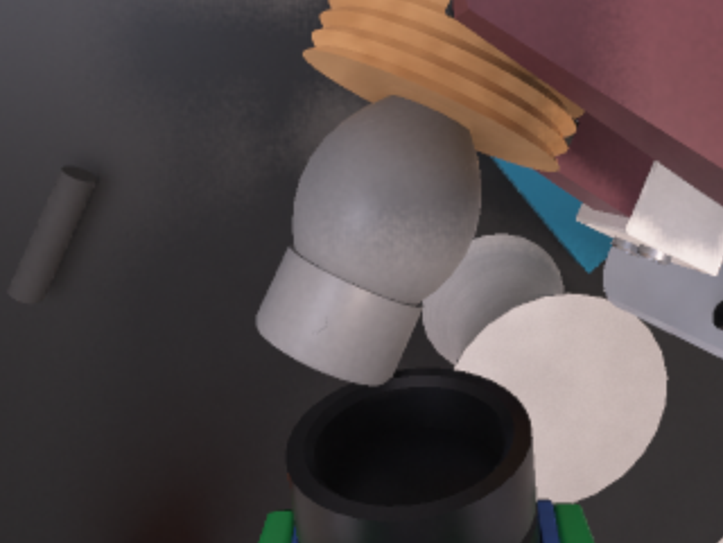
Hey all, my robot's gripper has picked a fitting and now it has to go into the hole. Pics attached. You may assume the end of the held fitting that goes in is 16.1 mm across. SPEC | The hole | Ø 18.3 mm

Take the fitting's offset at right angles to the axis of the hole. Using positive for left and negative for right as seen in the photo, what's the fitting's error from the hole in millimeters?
+8 mm

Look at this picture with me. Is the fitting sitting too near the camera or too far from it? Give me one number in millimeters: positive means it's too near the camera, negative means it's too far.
-11 mm

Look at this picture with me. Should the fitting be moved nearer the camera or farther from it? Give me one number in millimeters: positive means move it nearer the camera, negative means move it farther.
+11 mm

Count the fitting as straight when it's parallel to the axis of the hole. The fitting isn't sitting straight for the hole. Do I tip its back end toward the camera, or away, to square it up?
Toward

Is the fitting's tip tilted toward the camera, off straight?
Yes.

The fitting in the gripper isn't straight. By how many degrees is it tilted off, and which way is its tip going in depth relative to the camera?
11.6°, tip toward the camera

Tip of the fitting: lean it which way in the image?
Right

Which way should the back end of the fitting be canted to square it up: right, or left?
It should be canted left.
